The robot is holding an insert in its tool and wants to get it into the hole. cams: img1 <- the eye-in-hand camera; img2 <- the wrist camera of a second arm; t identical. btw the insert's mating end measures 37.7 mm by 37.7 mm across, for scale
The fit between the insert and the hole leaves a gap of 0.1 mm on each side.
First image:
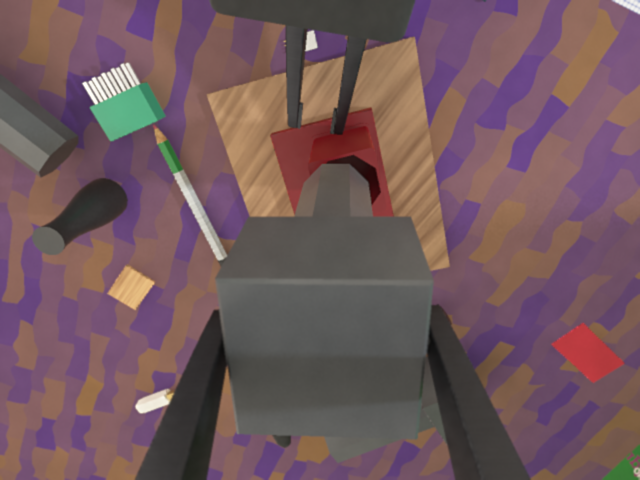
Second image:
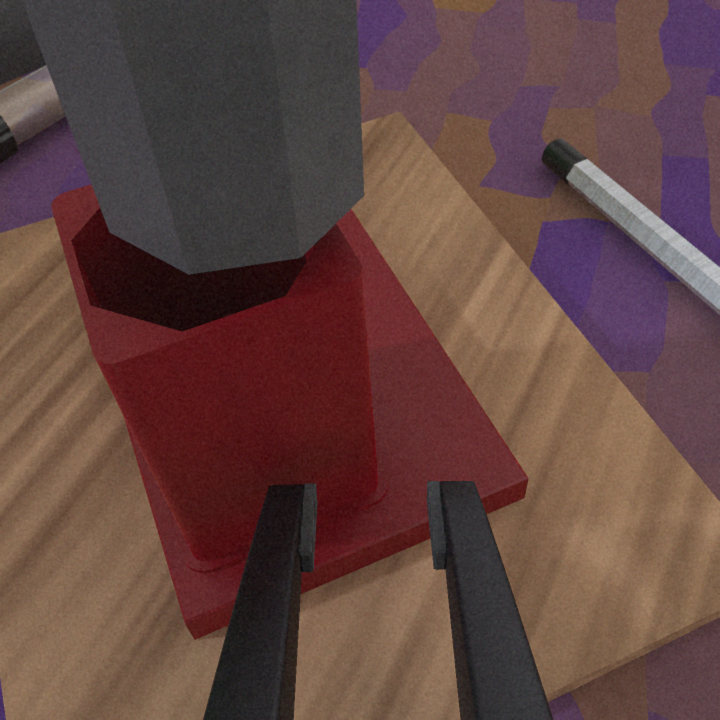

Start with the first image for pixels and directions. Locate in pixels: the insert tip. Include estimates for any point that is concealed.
(336, 194)
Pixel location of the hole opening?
(347, 187)
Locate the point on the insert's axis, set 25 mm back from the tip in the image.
(334, 210)
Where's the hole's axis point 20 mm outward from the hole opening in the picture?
(348, 198)
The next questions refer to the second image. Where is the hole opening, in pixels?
(198, 233)
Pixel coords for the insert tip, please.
(234, 180)
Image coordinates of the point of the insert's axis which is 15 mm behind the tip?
(217, 94)
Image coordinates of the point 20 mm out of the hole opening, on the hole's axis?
(168, 126)
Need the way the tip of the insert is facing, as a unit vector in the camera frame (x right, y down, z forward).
[0.04, 0.62, 0.79]
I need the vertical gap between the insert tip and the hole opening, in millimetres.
8 mm
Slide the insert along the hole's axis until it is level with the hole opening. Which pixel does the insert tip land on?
(243, 218)
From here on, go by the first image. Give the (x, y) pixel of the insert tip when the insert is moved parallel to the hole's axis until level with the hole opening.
(336, 190)
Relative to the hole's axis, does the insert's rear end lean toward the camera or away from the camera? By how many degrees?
Toward, 1 degree
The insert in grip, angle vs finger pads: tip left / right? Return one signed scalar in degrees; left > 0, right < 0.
-3
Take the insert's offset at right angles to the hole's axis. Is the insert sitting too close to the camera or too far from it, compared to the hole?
Too far
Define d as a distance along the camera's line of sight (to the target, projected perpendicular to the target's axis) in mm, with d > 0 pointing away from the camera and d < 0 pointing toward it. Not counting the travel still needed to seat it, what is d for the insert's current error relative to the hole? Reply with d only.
2
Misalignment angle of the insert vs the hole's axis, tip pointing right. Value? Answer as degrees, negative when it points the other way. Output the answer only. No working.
+1
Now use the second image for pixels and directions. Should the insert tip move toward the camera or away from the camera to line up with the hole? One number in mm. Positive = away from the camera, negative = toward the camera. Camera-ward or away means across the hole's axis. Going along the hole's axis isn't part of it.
-1
